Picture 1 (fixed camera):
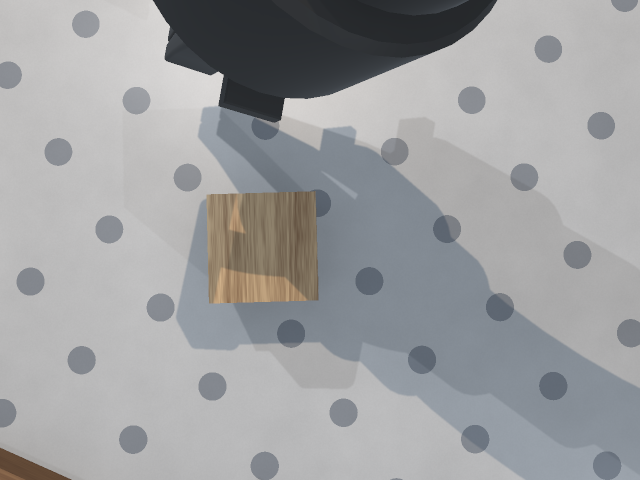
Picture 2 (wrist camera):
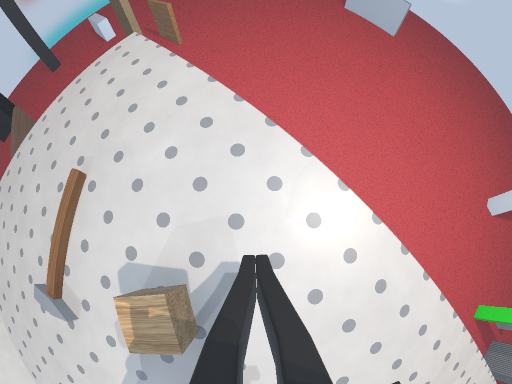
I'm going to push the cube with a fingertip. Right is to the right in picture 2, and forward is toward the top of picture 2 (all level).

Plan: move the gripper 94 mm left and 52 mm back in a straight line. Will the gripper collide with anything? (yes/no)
yes
